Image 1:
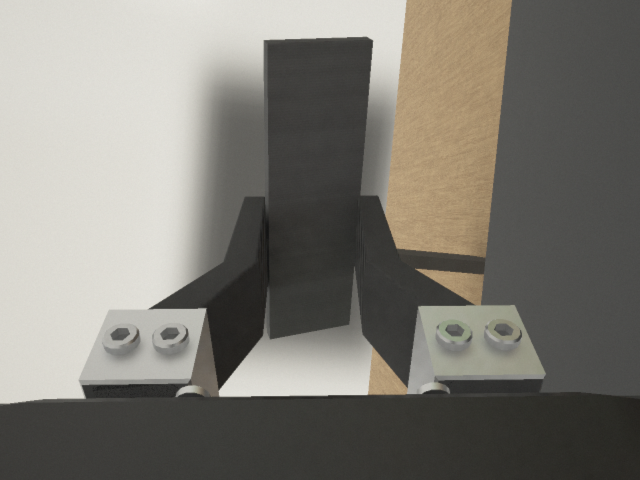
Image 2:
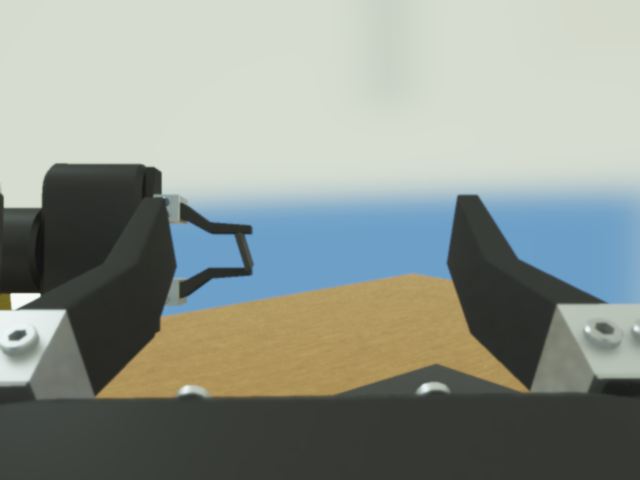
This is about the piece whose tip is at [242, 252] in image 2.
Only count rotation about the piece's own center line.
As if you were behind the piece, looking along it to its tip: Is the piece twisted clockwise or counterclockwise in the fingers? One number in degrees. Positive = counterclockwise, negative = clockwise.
-18

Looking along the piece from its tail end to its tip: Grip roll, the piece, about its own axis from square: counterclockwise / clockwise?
Clockwise

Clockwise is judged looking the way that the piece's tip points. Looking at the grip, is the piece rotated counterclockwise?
No

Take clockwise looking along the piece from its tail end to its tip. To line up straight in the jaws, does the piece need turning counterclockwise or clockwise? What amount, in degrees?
Counterclockwise, 18 degrees
